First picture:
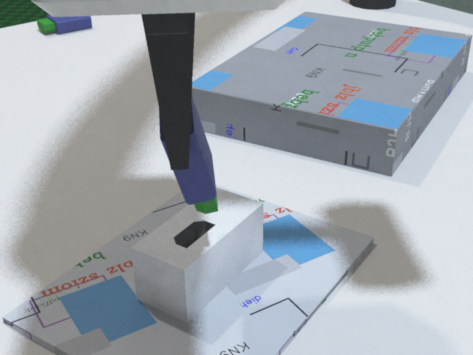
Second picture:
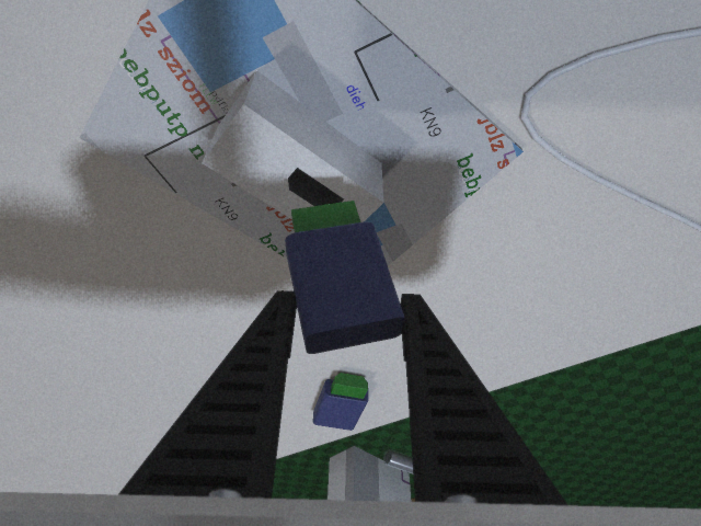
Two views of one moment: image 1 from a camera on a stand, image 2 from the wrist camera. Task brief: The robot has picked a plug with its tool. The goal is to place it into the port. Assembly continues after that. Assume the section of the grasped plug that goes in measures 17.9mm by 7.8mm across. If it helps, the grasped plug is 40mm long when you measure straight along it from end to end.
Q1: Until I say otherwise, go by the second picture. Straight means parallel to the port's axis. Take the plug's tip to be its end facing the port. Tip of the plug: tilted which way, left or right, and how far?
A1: 15.8° to the left
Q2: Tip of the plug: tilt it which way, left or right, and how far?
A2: 15.8° to the right
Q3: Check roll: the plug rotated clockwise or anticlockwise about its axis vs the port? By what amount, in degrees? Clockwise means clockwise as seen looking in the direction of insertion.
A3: Anticlockwise, 38.1 degrees
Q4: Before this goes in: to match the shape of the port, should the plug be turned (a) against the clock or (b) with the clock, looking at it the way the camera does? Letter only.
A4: b
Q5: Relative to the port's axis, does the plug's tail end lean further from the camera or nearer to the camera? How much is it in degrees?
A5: Further, 11.6 degrees
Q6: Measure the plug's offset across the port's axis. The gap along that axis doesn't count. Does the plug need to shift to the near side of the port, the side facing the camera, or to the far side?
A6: far
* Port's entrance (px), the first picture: x=192, y=232
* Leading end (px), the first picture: x=205, y=196
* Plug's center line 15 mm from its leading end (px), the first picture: x=195, y=167
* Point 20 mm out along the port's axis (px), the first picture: x=190, y=187
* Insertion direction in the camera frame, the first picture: [0.01, 0.87, 0.50]
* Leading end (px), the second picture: x=322, y=213
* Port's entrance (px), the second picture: x=313, y=192
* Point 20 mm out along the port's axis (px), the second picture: x=308, y=231
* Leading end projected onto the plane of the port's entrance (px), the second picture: x=326, y=177
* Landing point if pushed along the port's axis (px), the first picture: x=207, y=238
